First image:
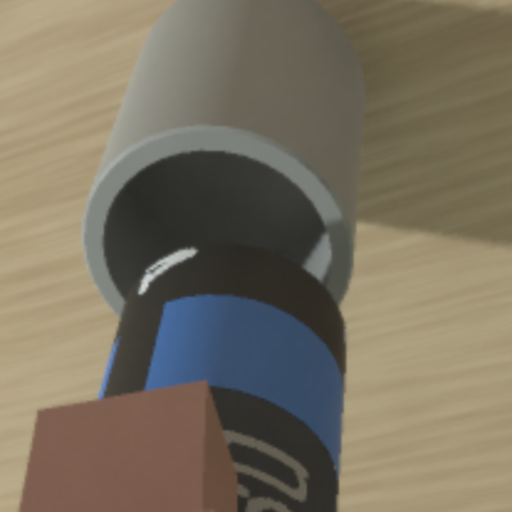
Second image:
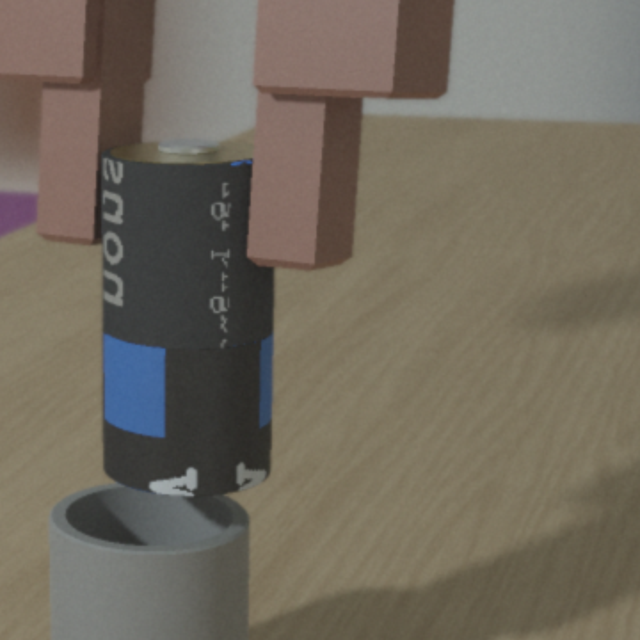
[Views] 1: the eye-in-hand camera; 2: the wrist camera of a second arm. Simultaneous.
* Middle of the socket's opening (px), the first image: (216, 258)
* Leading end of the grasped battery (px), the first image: (233, 340)
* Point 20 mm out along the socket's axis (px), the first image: (192, 371)
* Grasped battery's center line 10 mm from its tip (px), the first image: (223, 399)
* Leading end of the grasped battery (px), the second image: (186, 469)
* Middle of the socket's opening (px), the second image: (148, 514)
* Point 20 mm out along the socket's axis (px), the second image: (148, 393)
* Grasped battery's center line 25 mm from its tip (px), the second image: (187, 313)
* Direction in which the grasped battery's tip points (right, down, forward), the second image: [0.02, 0.98, 0.22]
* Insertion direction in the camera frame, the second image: [0.03, 0.97, 0.23]
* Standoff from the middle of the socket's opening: 8.0 mm
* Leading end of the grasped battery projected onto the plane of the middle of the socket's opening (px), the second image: (186, 518)
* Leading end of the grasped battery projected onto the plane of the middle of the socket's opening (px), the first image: (241, 297)
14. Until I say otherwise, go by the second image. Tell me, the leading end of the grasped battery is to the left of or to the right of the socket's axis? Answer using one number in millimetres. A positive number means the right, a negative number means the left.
5.8
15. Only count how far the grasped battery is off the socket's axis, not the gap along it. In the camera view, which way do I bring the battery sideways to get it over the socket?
To the left
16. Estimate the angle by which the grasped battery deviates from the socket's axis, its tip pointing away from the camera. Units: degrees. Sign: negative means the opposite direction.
-0.4
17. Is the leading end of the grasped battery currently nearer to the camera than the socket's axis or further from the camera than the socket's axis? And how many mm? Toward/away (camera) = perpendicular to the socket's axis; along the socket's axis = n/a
Nearer, 1.3 mm
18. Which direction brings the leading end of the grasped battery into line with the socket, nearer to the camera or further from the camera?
Further
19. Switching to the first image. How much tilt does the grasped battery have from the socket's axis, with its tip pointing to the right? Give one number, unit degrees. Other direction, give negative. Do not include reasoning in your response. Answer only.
-0.4
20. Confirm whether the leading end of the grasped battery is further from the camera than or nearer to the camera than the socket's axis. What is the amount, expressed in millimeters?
Further, 4.7 mm
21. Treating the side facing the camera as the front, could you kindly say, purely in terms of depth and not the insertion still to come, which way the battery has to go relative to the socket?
Toward the front
